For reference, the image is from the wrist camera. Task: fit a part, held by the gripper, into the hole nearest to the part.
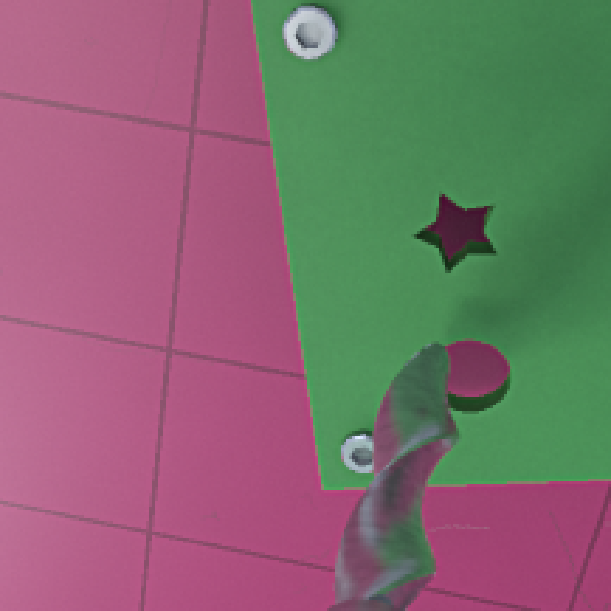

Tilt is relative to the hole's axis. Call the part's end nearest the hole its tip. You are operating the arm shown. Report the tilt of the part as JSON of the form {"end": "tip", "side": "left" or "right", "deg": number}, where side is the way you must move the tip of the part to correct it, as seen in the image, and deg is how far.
{"end": "tip", "side": "left", "deg": 4}
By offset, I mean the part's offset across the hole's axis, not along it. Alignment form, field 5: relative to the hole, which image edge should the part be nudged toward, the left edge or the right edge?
Right edge
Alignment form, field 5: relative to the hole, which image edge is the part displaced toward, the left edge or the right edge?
Left edge
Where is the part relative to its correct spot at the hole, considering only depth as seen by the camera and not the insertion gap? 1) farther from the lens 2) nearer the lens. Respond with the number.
2
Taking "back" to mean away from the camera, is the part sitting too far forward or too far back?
too far forward
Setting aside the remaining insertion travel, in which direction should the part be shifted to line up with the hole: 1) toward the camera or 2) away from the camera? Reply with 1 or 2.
2
